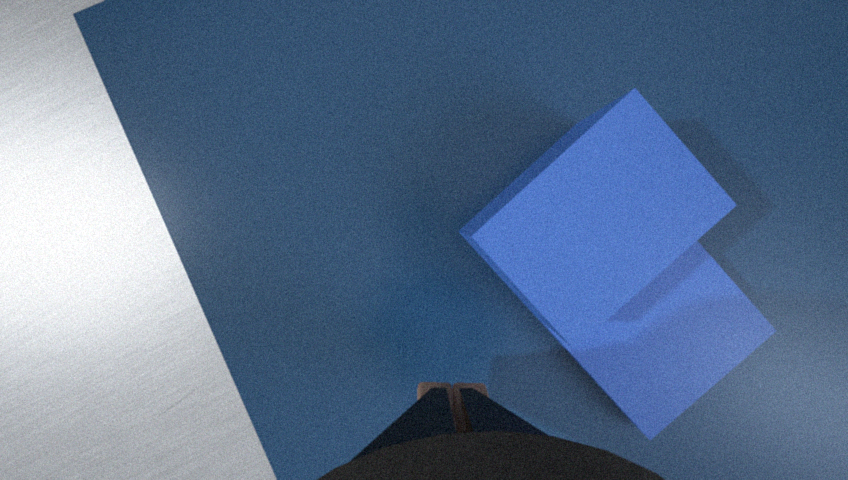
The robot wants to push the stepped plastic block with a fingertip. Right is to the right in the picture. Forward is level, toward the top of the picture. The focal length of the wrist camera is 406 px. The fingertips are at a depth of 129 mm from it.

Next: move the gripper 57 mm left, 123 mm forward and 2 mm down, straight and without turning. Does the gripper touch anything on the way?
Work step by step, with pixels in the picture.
Path of the gripper's tip: (451, 409) to (265, 15)
Height above the table: 25 mm to 23 mm
Nothing is in the way.
Answer: No.
